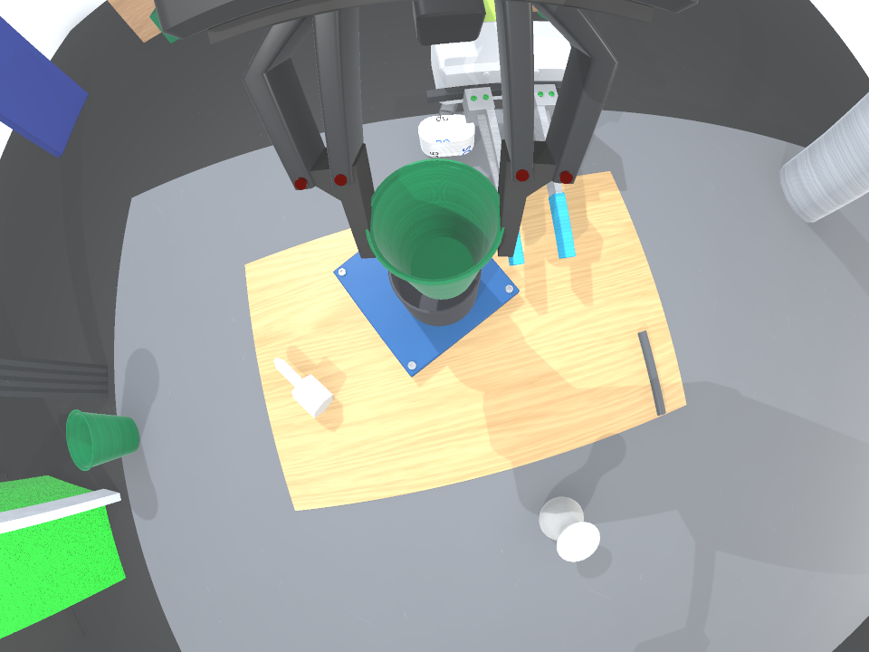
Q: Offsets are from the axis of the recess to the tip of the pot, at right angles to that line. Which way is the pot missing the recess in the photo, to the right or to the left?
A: It's missing it to the right.

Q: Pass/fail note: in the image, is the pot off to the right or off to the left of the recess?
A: Off to the right

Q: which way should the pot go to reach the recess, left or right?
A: left
